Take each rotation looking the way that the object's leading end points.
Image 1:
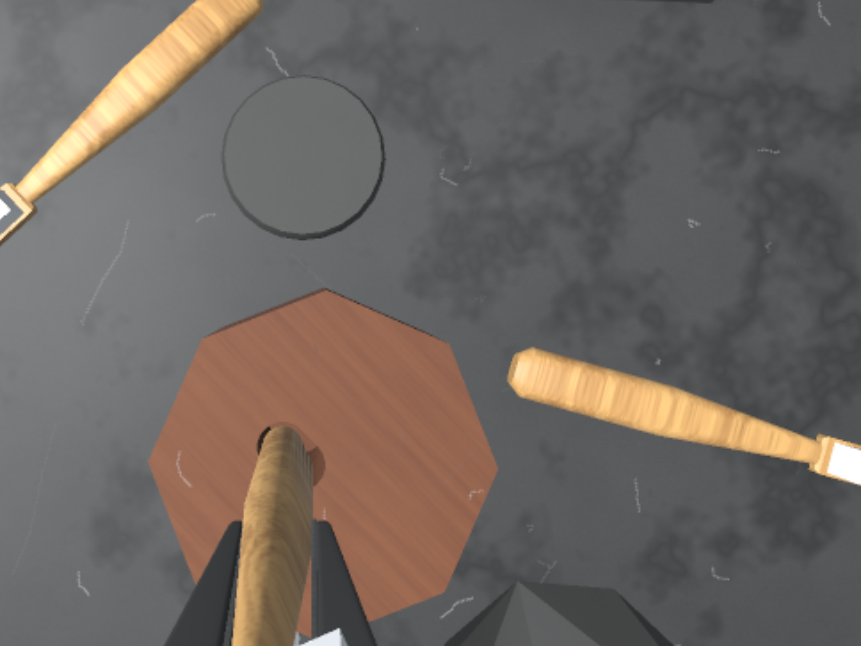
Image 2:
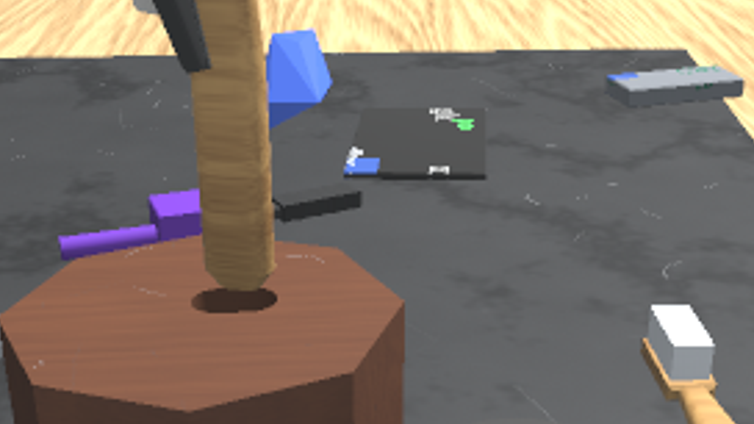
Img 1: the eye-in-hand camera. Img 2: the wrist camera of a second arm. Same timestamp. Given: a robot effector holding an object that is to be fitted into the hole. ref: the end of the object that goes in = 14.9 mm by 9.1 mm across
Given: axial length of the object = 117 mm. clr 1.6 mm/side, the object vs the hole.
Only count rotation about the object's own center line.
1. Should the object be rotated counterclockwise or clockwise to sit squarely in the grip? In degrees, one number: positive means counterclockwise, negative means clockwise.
-24
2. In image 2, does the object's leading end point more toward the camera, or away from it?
away
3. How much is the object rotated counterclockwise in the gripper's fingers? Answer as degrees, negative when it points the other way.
24
